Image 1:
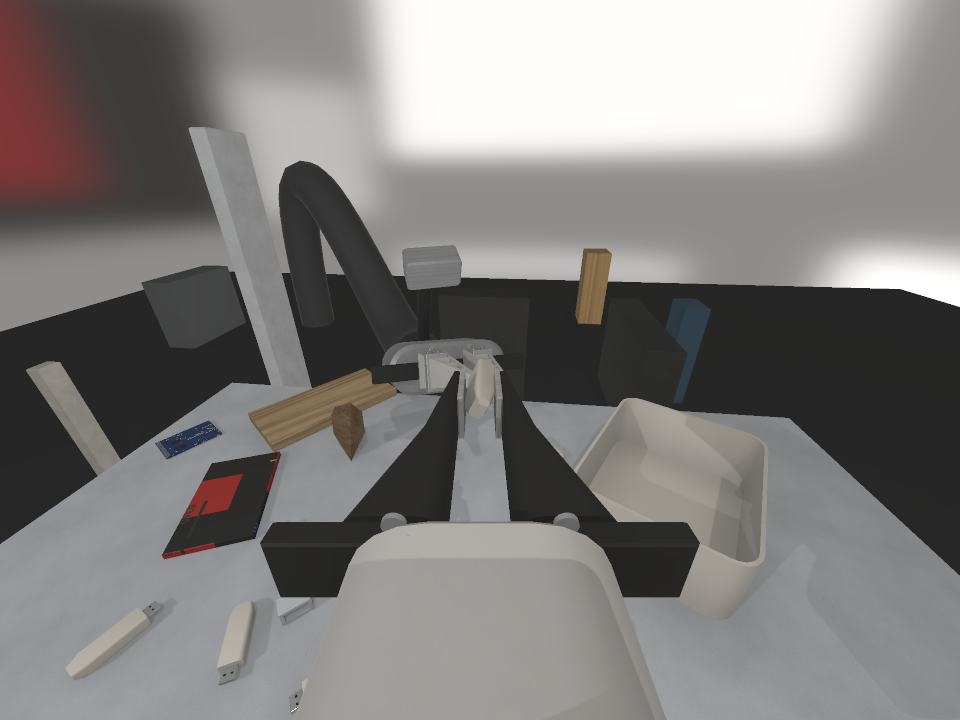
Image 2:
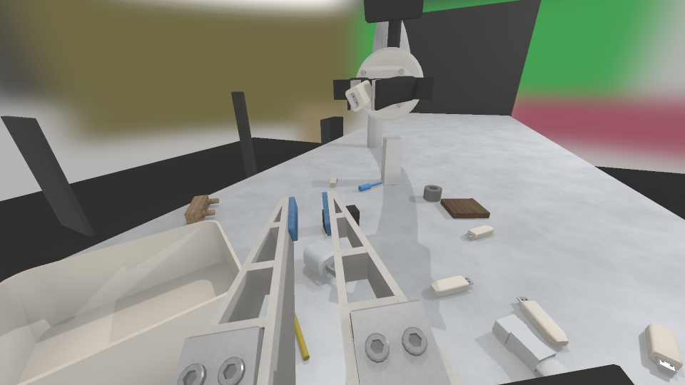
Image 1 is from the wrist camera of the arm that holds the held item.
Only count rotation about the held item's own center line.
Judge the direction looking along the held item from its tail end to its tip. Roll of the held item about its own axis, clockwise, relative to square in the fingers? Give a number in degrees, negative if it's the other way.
+26
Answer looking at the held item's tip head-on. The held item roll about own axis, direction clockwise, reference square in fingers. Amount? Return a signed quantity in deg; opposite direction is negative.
-26
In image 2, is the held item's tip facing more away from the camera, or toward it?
Toward
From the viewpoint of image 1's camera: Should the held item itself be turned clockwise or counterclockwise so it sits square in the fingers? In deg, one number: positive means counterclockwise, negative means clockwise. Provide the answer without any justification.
+26
